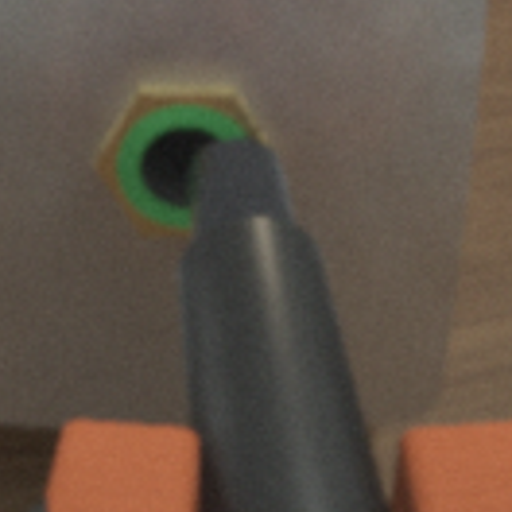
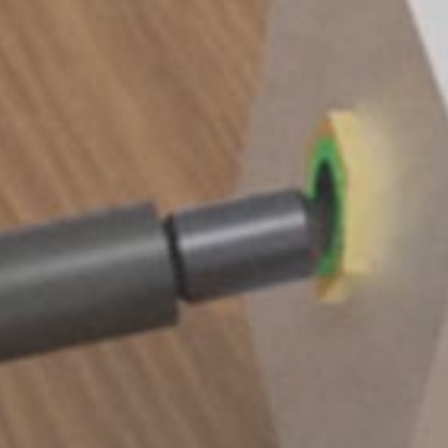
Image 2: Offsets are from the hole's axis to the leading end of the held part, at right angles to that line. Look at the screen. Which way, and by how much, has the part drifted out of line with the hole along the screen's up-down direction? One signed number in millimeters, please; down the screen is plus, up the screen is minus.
+2 mm
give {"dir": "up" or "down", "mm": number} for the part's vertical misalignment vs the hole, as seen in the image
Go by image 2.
{"dir": "down", "mm": 2}
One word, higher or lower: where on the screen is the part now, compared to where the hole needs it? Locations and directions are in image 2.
lower
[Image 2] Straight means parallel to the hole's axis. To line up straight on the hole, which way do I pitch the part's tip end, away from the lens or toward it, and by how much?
Away from the lens, 6°
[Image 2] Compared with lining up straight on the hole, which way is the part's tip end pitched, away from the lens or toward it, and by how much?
Toward the lens, 6°
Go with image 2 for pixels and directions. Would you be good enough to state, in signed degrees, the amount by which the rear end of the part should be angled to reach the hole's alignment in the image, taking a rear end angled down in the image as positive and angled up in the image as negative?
-12°
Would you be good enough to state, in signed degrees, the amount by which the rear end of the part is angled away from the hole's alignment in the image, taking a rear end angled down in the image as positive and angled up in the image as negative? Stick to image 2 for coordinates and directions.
+12°
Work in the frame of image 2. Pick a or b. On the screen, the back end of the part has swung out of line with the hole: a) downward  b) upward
a
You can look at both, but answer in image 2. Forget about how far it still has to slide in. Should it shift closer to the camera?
No
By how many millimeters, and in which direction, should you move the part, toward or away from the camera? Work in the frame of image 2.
4 mm away from the camera
